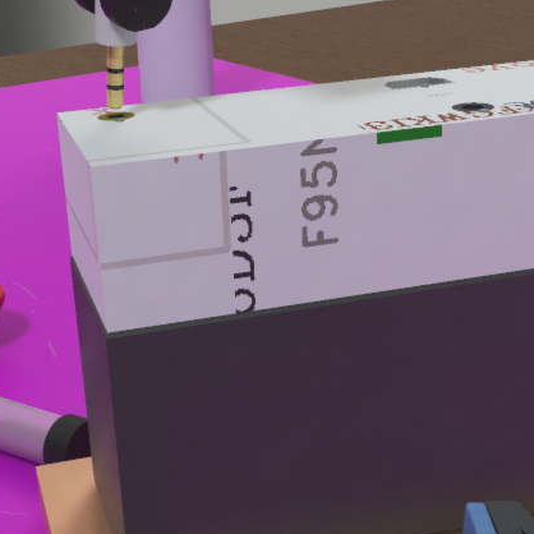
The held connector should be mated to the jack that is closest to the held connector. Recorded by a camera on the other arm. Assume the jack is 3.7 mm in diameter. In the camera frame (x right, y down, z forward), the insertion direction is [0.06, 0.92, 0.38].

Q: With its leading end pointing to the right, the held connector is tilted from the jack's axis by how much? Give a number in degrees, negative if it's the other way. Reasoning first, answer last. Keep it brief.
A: Leading end at [115, 107]
10 mm back along its center line: [115, 60]
If it were straight, that would be at [110, 59]
The difference has a component of 4.6 px to the right
At about 4.89 px/mm, that's 4.6 / 4.89 = 0.9 mm
Its top leans asin(0.9 / 10) = 5° that way, so its leading end points to the left
So: -5
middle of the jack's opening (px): [116, 116]
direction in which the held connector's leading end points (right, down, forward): [-0.05, 0.88, 0.47]
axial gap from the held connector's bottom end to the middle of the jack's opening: 2.3 mm
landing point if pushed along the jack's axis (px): [116, 118]
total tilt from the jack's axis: 8°
